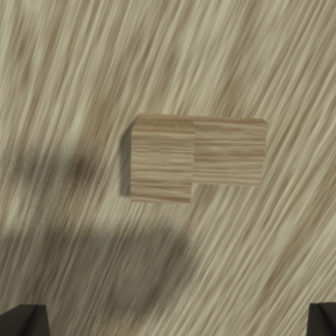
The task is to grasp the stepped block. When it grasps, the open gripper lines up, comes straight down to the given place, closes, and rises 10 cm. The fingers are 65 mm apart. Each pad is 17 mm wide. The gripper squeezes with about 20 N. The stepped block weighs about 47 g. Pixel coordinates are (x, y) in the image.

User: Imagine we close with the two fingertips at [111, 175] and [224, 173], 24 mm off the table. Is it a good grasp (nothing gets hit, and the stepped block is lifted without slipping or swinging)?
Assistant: Yes
